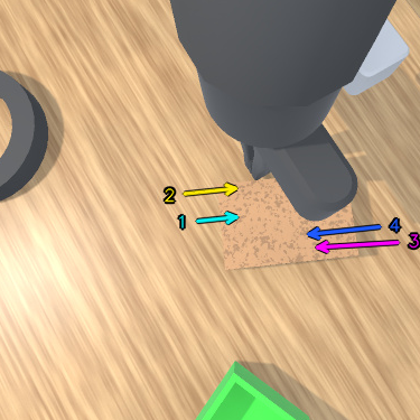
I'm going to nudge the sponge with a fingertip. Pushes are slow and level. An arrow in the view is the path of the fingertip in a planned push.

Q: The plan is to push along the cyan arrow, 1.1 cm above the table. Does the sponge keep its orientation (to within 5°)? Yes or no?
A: Yes
